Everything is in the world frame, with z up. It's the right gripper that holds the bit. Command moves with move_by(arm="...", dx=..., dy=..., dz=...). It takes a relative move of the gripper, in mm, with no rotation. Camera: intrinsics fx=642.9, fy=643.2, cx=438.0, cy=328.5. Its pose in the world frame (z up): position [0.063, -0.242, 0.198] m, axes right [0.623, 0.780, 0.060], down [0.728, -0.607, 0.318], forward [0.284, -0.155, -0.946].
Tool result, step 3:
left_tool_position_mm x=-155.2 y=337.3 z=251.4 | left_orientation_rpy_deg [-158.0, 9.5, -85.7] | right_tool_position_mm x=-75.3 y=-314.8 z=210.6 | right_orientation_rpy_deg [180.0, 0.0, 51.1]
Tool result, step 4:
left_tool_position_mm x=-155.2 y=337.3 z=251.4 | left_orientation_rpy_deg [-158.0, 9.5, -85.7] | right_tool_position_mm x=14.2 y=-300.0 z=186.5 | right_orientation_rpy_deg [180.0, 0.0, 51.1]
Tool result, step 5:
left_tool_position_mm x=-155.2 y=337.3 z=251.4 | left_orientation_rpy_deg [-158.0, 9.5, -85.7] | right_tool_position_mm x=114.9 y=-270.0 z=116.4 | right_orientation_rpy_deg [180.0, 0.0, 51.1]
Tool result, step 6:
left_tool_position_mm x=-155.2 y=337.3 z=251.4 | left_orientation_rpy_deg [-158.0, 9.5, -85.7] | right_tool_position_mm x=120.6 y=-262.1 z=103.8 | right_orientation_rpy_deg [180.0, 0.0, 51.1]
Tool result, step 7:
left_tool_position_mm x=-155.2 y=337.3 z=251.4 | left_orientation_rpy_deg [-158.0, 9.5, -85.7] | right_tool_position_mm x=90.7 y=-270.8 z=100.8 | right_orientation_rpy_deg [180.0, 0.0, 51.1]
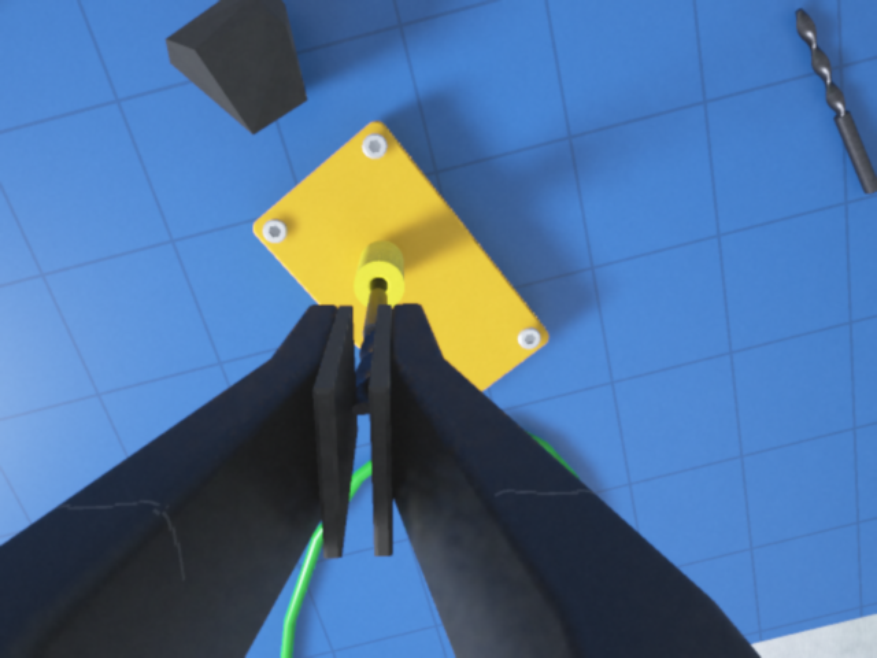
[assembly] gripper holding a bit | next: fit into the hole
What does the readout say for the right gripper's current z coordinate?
100.8 mm

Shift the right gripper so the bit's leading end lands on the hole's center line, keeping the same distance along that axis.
move_by(arm="right", dx=0.0, dy=-0.1, dz=0.0)

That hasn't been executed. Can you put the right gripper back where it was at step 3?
move_by(arm="right", dx=-166.0, dy=-44.0, dz=109.8)
